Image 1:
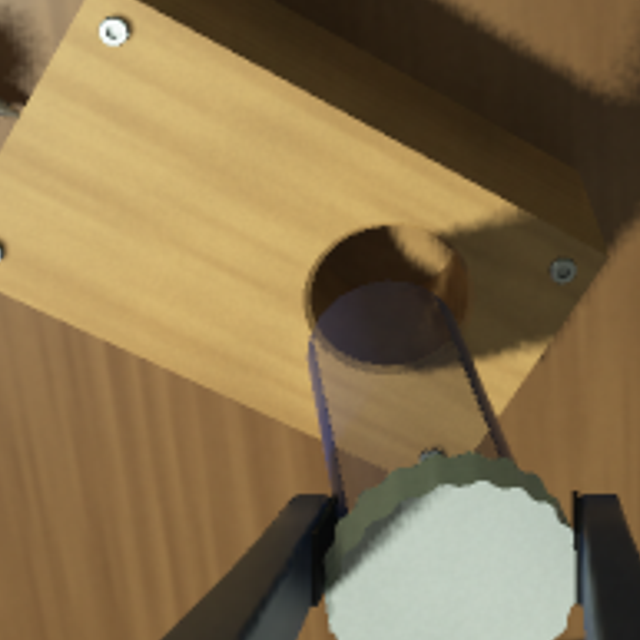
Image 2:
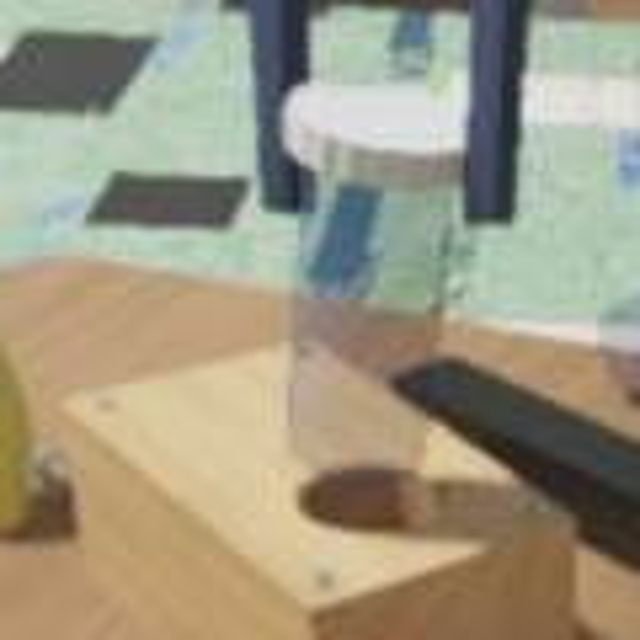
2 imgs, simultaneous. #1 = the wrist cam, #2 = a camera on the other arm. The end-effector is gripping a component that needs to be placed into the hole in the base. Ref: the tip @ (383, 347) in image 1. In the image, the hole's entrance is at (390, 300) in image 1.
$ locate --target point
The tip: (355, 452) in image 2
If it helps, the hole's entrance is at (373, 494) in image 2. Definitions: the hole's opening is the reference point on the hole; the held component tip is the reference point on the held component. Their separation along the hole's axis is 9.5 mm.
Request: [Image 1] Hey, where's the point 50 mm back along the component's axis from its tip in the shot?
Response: (443, 543)
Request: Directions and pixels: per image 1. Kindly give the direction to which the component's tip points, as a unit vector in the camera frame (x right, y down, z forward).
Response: [-0.26, -0.31, 0.91]
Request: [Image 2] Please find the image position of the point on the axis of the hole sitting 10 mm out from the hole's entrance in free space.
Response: (370, 443)
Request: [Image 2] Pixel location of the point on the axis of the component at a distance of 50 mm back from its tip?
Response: (380, 173)
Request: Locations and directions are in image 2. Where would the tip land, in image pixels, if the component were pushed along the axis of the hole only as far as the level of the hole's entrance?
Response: (358, 501)
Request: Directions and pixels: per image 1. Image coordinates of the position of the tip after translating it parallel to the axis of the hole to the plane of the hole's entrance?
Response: (383, 317)
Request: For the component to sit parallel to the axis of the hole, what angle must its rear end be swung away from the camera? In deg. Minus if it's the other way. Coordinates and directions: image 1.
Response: 2
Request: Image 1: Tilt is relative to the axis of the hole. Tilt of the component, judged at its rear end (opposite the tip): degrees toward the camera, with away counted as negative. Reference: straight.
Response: 2°
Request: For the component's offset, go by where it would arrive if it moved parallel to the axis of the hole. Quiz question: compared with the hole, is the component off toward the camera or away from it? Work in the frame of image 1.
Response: Away from it
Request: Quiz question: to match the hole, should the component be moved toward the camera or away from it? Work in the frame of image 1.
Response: Toward it
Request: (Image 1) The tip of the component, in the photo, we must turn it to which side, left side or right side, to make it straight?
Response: right
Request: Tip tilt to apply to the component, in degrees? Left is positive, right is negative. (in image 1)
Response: -8°
